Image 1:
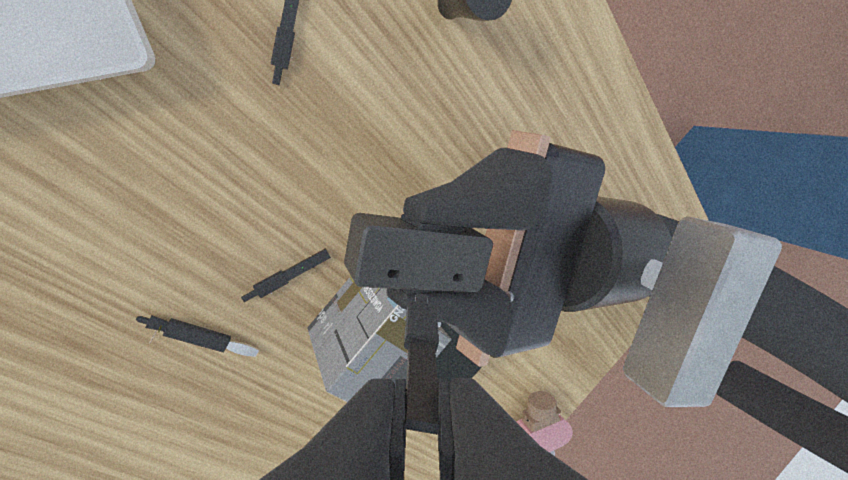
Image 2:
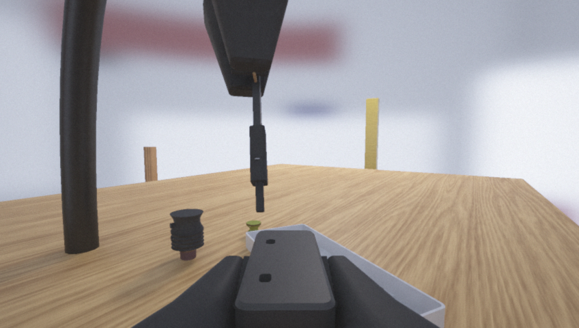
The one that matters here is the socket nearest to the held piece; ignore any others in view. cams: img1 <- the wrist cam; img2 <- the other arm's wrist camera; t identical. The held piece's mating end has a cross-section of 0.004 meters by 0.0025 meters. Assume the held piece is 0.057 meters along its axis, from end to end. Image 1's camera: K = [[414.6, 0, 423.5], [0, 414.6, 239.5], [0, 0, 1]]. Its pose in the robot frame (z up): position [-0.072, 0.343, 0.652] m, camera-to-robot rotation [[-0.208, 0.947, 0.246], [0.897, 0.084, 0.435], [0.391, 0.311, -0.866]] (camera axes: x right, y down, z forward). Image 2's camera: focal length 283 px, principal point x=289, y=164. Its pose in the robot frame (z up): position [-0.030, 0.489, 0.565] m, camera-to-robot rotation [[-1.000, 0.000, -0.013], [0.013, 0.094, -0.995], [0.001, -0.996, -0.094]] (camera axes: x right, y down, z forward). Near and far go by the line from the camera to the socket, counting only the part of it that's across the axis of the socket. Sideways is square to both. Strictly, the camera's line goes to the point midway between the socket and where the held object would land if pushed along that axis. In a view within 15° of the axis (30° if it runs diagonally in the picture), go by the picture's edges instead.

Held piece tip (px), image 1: x=421, y=297
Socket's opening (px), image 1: x=393, y=273
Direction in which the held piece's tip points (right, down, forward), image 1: [-0.01, -0.31, 0.95]
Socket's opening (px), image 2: x=270, y=241
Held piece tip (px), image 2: x=260, y=211
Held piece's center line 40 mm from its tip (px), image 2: x=256, y=98
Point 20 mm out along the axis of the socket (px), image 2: x=270, y=182
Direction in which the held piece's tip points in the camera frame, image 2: [0.06, 0.95, -0.29]
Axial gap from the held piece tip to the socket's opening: 11.8 mm
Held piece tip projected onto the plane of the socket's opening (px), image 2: x=260, y=248
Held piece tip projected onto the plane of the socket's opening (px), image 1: x=408, y=282

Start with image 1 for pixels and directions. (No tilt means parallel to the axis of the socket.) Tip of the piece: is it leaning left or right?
Right.

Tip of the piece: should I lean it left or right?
Left.

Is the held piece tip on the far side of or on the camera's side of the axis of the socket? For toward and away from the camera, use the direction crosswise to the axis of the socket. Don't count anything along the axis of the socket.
Far side

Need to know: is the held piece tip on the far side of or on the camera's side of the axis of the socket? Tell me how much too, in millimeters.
Far side, 6.5 mm

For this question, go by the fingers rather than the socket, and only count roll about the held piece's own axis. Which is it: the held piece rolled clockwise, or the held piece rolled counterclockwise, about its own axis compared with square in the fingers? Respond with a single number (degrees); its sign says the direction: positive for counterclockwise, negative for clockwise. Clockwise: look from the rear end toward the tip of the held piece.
-12

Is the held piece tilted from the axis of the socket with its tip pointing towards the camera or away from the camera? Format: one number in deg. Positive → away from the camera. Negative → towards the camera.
14

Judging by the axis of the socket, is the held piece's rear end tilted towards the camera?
Yes

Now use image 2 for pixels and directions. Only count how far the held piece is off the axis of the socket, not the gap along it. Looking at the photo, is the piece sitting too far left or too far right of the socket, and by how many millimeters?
Too far left, 3.3 mm

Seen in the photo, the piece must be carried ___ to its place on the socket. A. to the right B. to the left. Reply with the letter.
A
